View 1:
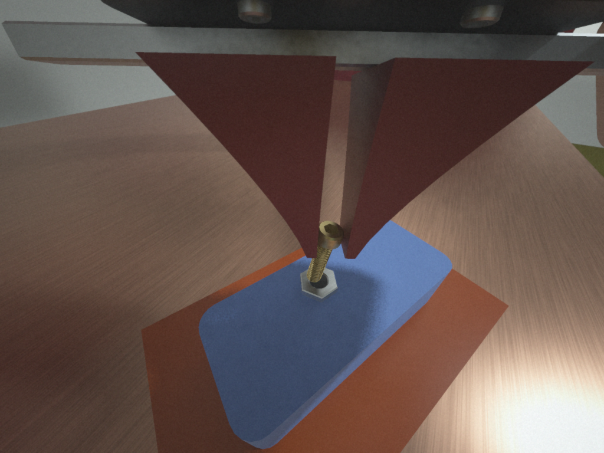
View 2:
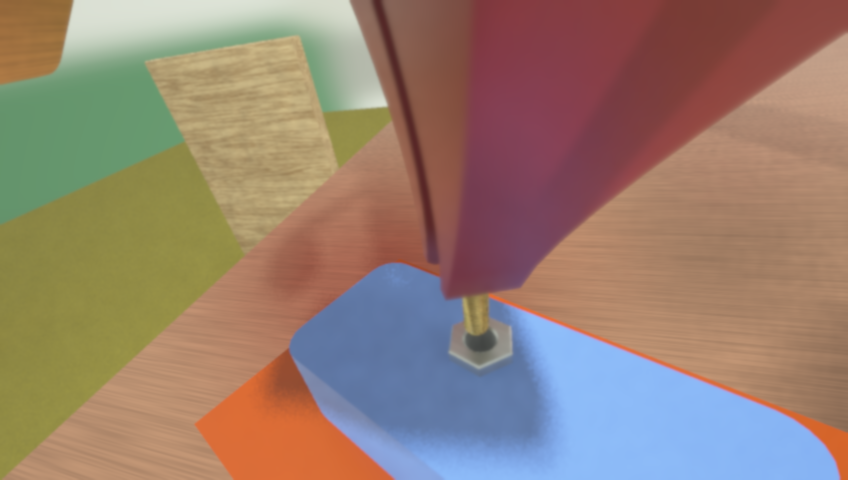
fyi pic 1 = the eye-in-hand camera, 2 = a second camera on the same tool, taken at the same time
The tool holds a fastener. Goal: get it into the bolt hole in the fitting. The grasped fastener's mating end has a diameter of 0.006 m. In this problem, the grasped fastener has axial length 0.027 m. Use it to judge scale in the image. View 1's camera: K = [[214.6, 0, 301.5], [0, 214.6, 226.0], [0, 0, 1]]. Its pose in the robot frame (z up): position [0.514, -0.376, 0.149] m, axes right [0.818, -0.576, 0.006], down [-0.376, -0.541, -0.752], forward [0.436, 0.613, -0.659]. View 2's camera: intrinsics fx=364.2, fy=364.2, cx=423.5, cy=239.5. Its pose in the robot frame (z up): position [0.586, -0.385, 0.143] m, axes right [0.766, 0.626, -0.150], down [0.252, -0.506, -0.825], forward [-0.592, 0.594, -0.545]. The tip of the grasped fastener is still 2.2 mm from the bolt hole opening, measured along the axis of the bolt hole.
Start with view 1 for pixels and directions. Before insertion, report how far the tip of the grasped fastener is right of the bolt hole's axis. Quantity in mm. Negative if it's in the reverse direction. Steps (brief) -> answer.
Tip at [313, 276], bolt hole at [318, 279]
Gap along the axis ≈ 2.2 mm
Pushed straight in, it lands at [313, 279]
Its miss has a component of 5.5 px left
Scale that way ≈ 2.41 px/mm
Offset = 5.5 / 2.41 = 2.3 mm
Answer: -2.3

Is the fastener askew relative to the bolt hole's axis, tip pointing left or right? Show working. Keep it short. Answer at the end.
Tip at [313, 276]
20 mm back along its center line: [326, 243]
If it were straight, that would be at [315, 242]
The difference has a component of 10.4 px right
At about 2.89 px/mm, that's 10.4 / 2.89 = 3.6 mm
Its rear end leans asin(3.6 / 20) = 10° that way, so its tip points left
Answer: left

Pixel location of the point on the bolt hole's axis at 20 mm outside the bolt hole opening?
[321, 246]

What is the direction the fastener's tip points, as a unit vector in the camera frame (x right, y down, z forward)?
[-0.18, 0.73, 0.66]

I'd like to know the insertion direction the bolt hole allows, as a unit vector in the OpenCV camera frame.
[-0.01, 0.75, 0.66]

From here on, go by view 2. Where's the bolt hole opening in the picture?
[480, 338]

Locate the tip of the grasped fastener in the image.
[476, 324]

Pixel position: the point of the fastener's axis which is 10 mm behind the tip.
[475, 299]

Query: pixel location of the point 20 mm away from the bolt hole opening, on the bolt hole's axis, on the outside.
[474, 273]

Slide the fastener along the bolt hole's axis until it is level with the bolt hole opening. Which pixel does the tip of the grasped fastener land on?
[476, 331]

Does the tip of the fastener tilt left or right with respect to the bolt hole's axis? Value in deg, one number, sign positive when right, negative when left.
-3

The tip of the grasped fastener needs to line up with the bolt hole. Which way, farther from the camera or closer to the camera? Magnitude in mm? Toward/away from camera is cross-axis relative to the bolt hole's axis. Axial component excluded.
closer, 2.2 mm
